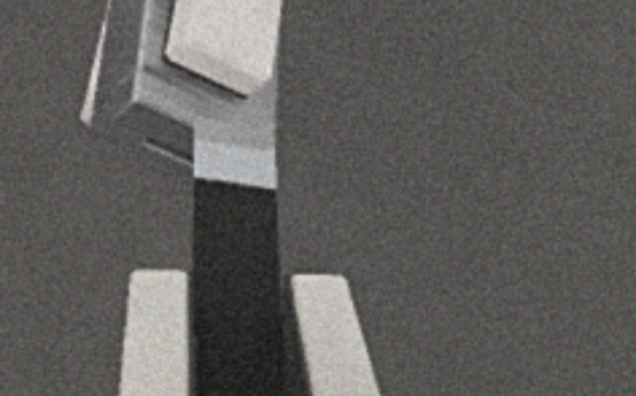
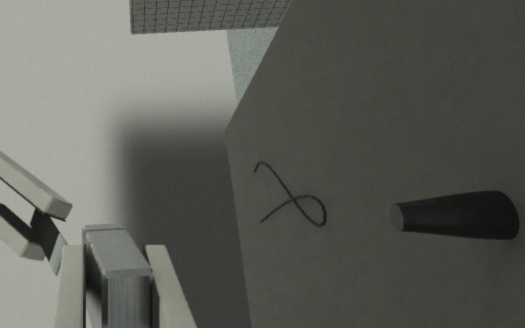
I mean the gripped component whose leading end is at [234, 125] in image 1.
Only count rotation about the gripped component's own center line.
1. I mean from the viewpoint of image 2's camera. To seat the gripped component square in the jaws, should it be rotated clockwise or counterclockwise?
clockwise
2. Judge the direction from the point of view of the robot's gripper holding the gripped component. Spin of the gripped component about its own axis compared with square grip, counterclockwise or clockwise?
clockwise
